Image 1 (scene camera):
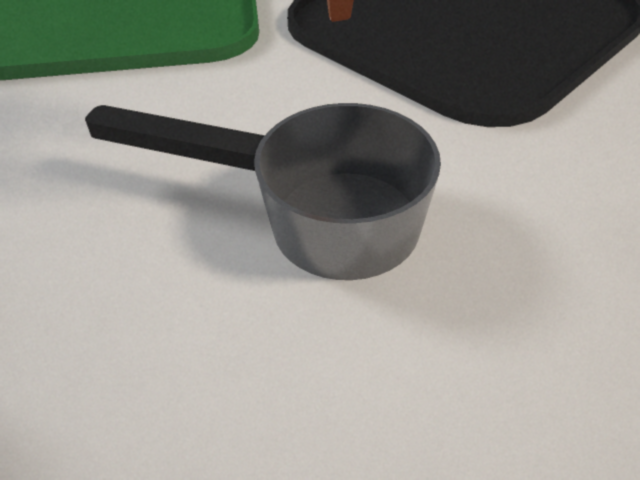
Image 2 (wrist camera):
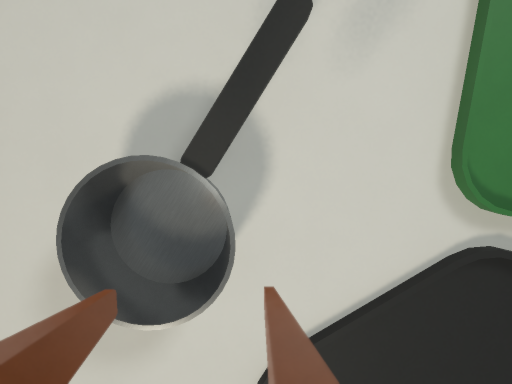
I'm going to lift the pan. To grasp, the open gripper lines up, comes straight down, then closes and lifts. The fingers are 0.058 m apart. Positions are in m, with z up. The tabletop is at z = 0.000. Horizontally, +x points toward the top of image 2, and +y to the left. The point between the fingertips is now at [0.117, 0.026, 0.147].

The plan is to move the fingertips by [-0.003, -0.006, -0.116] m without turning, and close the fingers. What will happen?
It's held firmly, and lifts cleanly.

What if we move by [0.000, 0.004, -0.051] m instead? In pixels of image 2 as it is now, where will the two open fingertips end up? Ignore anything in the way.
[149, 260] and [254, 258]

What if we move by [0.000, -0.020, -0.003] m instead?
[170, 298] and [314, 295]

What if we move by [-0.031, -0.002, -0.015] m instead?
[138, 352] and [267, 350]

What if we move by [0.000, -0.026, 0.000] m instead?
[181, 301] and [328, 298]

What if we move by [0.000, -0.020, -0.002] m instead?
[169, 298] and [313, 296]

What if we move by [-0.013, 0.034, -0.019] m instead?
[60, 311] and [187, 309]

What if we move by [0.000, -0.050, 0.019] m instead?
[243, 326] and [416, 323]
